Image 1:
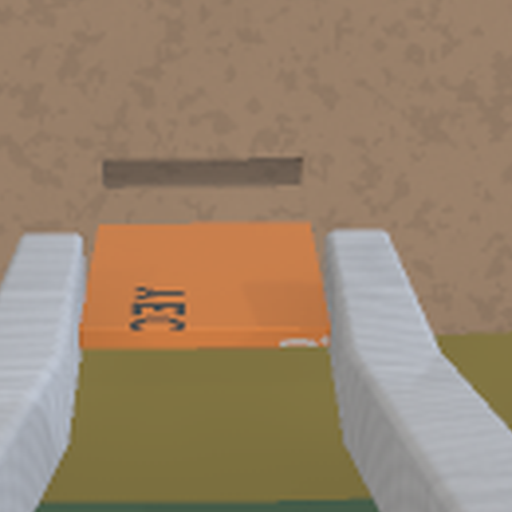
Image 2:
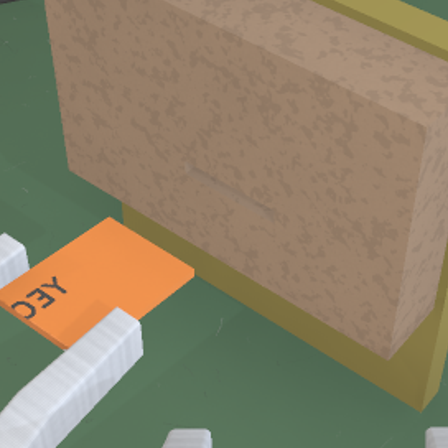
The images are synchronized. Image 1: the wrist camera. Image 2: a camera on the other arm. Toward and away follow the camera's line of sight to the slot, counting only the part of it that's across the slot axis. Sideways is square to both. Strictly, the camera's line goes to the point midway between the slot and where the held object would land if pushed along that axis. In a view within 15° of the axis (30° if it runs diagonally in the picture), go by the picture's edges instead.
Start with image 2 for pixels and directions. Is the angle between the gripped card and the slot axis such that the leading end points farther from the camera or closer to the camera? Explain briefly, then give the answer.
If it were straight, the gripped card would be seen about 61° from end-on
It's seen about 56° from end-on
Its rear end leans 61 - 56 = 5° closer to the camera, so its leading end points farther from the camera
Answer: farther

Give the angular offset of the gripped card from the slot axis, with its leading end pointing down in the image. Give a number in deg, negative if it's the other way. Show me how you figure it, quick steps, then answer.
Leading end at (151, 245)
30 mm back along its center line: (44, 322)
If it were straight, that would be at (45, 333)
The difference has a component of 9.0 px up in the image
At about 5.22 px/mm, that's 9.0 / 5.22 = 1.7 mm
Its rear end leans asin(1.7 / 30) = 3° that way, so its leading end points down in the image
Answer: 3

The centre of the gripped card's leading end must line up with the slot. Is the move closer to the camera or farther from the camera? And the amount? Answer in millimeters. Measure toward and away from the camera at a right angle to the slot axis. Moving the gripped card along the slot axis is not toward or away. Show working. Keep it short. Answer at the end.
Image 2: leading end at (151, 245), slot at (228, 191)
Image 1: leading end at (204, 231), slot at (202, 173)
Let g be the gap along the axis, d the offset away from image 2's camera, and s the offset downward in image 2
s ≈ -1.8 mm
In image 2 it looks 19.7 mm out along the axis: 0.83 g + 0.56 d = 19.7
In image 1 it looks 0.2 mm across the axis (right is positive): -0.56 d + 0.83 s = 0.2
Solving: g = 25.8 mm, d = -3.0 mm
Answer: farther, 3.0 mm

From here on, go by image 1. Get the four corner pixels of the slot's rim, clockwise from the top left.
(102, 160), (302, 157), (302, 185), (103, 188)

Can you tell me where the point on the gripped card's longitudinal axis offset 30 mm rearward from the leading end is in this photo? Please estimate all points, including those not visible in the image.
(204, 331)

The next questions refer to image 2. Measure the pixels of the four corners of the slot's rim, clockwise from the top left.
(185, 161), (274, 210), (273, 223), (185, 173)

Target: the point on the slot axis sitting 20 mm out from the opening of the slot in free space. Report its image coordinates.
(169, 241)

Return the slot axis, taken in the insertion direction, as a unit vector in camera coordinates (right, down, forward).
[0.60, -0.54, 0.59]

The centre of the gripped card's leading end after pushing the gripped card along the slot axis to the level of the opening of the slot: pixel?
(229, 180)

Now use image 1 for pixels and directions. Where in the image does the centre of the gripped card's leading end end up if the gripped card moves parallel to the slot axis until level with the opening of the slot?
(203, 148)

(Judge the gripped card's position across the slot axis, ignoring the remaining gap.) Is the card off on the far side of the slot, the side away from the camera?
No

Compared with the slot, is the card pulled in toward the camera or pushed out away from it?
Pulled in
